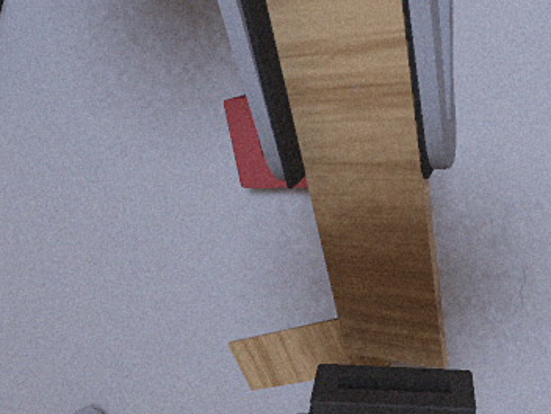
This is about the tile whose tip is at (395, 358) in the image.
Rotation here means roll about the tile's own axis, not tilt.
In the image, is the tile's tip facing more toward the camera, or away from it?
away

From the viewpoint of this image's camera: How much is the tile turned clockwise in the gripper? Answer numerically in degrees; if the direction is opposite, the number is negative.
13
